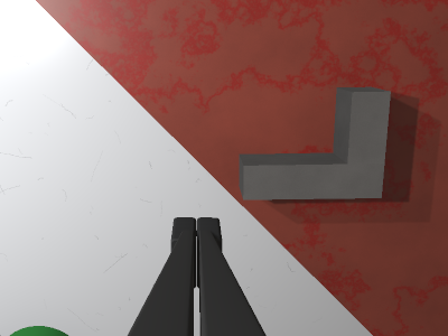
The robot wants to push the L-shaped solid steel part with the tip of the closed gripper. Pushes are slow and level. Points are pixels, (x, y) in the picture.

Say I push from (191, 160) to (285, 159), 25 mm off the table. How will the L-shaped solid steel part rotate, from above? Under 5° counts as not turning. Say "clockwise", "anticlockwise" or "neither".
neither
